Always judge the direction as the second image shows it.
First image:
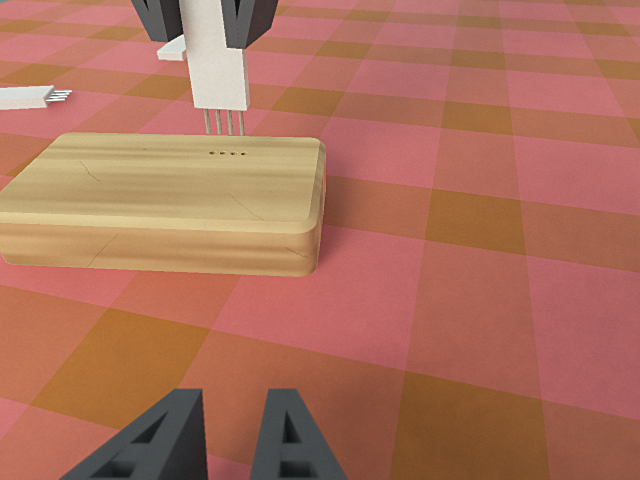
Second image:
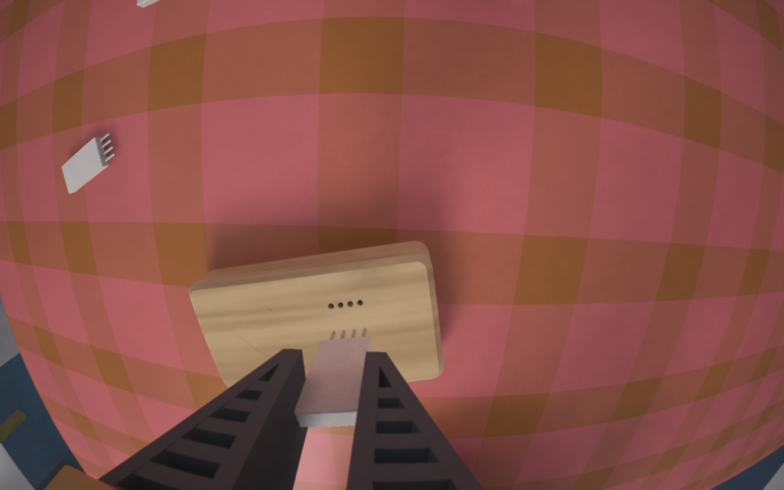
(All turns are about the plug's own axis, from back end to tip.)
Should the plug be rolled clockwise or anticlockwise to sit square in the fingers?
Clockwise
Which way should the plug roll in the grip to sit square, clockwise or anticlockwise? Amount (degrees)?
8° clockwise
